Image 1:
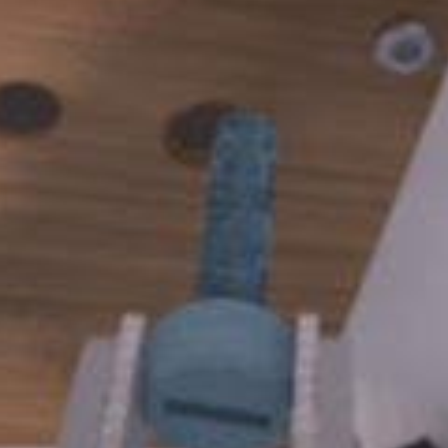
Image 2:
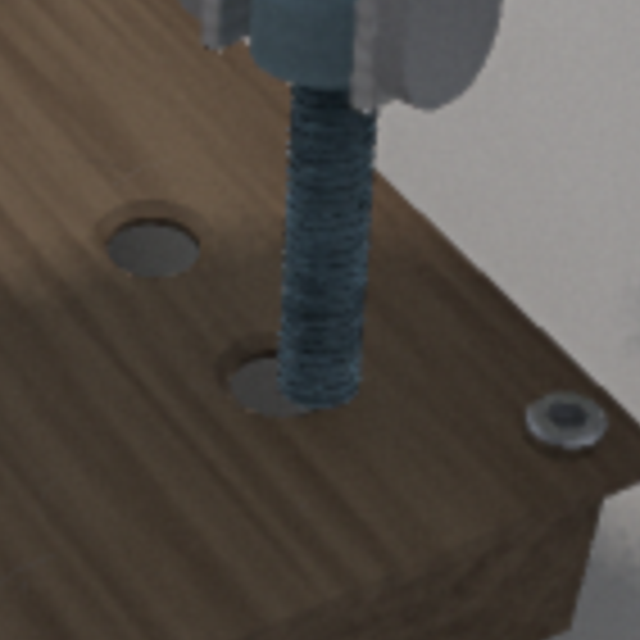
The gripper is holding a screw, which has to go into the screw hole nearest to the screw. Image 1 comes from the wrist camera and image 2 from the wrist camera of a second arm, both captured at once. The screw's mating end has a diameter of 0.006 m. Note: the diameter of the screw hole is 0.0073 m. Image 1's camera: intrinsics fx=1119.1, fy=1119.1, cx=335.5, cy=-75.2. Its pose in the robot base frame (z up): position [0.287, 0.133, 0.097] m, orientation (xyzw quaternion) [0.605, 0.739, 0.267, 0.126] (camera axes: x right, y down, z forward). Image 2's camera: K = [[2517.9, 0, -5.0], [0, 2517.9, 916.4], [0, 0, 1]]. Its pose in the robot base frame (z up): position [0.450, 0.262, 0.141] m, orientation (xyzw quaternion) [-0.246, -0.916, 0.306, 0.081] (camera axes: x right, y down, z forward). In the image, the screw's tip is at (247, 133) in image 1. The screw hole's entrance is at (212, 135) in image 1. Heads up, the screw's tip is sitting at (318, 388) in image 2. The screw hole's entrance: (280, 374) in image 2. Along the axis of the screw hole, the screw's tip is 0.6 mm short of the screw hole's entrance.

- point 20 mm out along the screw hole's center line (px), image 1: (223, 308)
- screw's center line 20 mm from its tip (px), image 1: (229, 295)
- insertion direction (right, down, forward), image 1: [-0.14, -0.55, 0.83]
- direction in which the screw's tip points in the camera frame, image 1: [0.00, -0.49, 0.87]
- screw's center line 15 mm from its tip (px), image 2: (329, 197)
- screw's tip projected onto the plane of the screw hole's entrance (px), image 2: (317, 394)
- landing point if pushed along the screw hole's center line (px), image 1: (246, 129)
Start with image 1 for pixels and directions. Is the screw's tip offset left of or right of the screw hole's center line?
right
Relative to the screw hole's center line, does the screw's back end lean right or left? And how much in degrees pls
8° left
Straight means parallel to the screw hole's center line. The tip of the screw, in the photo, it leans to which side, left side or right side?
right
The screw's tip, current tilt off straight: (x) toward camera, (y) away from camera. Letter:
y
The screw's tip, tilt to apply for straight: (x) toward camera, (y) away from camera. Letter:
x
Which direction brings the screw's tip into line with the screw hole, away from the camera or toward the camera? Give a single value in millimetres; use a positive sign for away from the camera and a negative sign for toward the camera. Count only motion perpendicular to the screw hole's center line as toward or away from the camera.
0.3
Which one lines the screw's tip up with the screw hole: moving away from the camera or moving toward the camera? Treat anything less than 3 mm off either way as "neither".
neither
